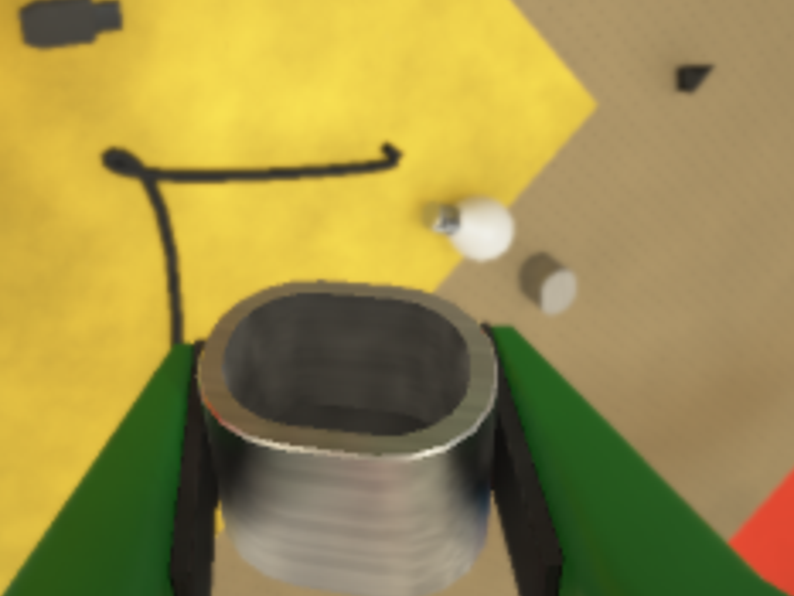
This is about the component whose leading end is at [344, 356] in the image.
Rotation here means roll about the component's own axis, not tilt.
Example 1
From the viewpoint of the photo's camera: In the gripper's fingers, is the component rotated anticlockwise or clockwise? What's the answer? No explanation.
Clockwise
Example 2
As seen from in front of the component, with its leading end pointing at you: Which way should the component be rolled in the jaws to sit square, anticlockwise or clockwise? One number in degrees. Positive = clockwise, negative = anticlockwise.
-12.2
